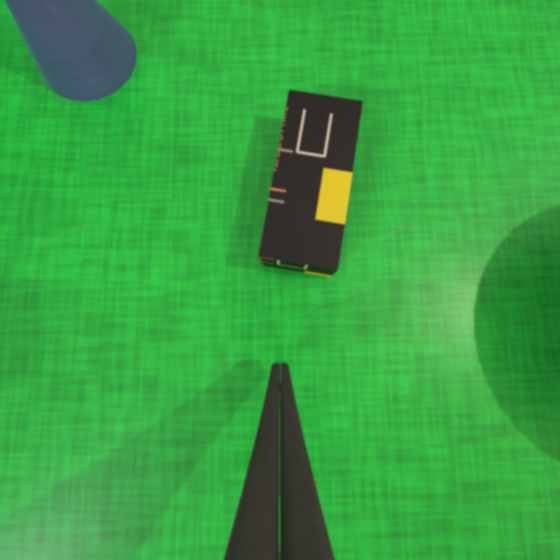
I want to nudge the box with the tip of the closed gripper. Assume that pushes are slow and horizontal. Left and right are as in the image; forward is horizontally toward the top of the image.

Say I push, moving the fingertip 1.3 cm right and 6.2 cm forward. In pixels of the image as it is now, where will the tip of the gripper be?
(308, 232)

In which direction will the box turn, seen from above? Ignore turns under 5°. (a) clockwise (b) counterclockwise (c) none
c

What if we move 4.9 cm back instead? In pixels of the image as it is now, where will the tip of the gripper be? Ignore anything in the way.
(280, 491)

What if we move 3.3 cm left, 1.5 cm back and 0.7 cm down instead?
(207, 400)
